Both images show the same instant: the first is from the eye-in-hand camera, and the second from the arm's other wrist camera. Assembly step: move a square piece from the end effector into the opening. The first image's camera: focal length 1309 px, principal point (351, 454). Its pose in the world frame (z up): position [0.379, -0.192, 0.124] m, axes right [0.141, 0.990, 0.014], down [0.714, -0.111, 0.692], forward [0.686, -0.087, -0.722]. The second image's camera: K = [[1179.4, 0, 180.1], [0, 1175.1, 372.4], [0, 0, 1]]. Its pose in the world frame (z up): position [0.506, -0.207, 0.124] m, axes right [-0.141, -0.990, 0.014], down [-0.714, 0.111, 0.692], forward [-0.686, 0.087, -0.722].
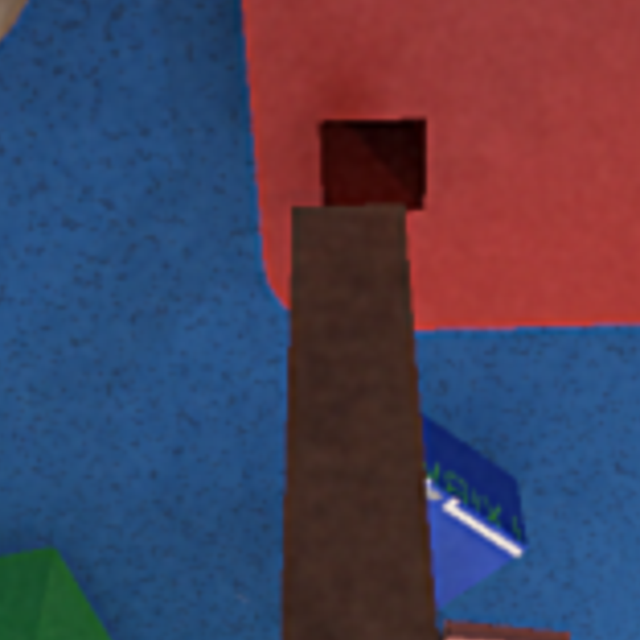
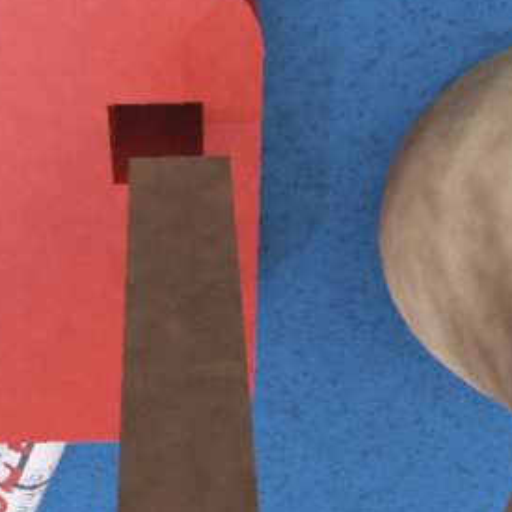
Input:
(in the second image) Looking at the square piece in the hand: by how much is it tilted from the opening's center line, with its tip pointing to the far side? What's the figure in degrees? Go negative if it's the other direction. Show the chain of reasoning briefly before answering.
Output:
If it were straight, the square piece would be seen about 35° from end-on
It's seen about 34° from end-on
Its back end leans 35 - 34 = 1° to the near side, so its tip points to the far side
Final answer: 1
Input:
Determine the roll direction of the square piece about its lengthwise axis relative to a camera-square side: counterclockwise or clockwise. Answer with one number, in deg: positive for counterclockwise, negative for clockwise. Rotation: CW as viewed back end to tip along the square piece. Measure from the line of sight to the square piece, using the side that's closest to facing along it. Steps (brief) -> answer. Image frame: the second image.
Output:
Across its tip, its midline runs from (137, 197) to (224, 195)
Square to the camera, that would run from (137, 197) to (224, 195)
So it's rolled about 0°
Final answer: 0
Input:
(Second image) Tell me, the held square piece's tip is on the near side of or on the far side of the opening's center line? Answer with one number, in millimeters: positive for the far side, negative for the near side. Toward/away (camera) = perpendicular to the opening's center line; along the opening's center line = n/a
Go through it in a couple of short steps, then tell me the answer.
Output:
The second image: tip at (180, 196), opening at (156, 144)
The first image: tip at (349, 248), opening at (373, 167)
Let g be the gap along the axis, d the offset away from the second image's camera, and s the offset to the right in the second image
s ≈ 2.3 mm
In the second image it looks 4.7 mm out along the axis: 0.54 g + 0.84 d - 0.01 s = 4.7
In the first image it looks 6.5 mm out along the axis: 0.52 g - 0.85 d - 0.04 s = 6.5
Solving: g = 10.7 mm, d = -1.2 mm
Final answer: -1.2
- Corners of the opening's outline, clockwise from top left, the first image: (318, 120), (427, 117), (425, 211), (322, 213)
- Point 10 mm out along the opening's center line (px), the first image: (376, 231)
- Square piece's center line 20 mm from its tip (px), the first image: (353, 413)
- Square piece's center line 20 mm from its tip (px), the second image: (184, 335)
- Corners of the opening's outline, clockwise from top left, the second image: (107, 104), (203, 101), (204, 182), (112, 184)
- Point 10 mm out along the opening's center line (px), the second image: (156, 202)
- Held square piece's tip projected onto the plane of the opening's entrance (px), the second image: (179, 133)
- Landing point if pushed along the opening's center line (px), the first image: (347, 179)
